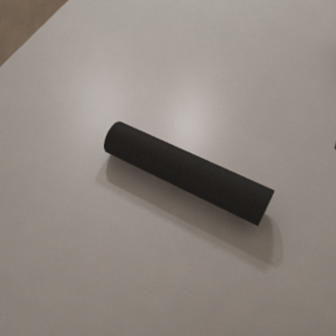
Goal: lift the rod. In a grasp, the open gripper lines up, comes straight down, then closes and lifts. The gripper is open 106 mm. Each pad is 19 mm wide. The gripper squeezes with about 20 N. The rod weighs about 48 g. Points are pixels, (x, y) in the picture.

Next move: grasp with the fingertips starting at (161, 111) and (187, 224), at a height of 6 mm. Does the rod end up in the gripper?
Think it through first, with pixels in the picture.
Way in: clear.
The fingers overlap it by 18 mm from their tips.
Width at the pads: 42 mm
Once gripped, the pads press on it head-on.
Weight: about 48 g
Center of mass: (184, 170), 7 mm horizontally from the middle of where it's gripped
The pads can hold that.
Answer: Yes
